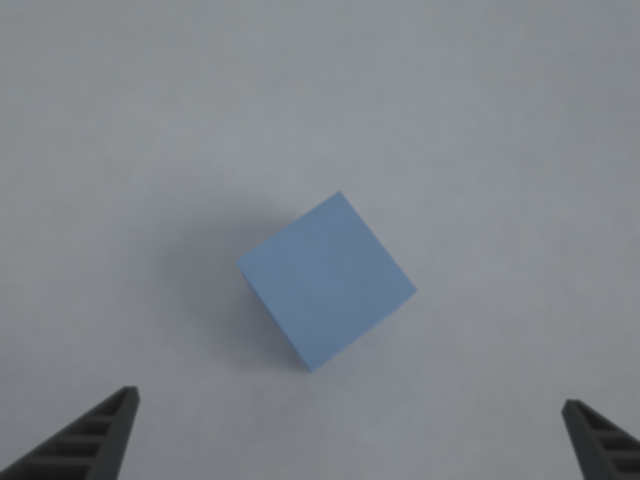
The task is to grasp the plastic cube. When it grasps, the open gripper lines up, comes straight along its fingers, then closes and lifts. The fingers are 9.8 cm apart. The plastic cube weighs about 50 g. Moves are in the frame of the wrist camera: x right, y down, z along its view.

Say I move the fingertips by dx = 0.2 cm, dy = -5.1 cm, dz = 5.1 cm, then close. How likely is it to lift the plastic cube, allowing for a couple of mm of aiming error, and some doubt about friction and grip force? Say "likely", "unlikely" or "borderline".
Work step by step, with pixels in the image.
Open fingertips: [199, 190] and [500, 200]
Their height above the table: 2.7 cm
Way in: clear.
The fingers overlap it by 2.0 cm from their tips.
They meet a corner or a slope.
That's too steep for friction to hold.
Answer: unlikely

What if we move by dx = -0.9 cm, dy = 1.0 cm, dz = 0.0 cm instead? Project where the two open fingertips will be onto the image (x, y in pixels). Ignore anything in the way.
[98, 434] and [523, 446]

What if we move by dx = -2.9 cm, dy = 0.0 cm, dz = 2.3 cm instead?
[62, 368] and [420, 379]

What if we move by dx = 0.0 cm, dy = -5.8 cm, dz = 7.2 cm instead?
[205, 175] and [473, 185]

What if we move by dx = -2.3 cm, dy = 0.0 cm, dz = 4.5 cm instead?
[114, 351] and [425, 361]

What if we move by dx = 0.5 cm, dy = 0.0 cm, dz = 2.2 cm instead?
[183, 370] and [543, 380]

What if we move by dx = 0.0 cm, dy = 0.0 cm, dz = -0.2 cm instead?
[136, 395] and [567, 408]
